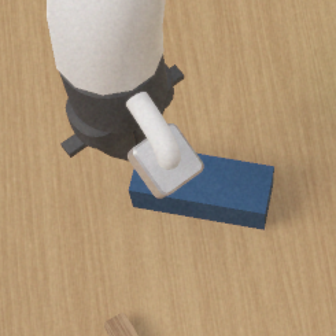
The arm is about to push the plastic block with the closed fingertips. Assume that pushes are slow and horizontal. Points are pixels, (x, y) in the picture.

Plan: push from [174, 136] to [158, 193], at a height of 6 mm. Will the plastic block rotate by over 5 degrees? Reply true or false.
true
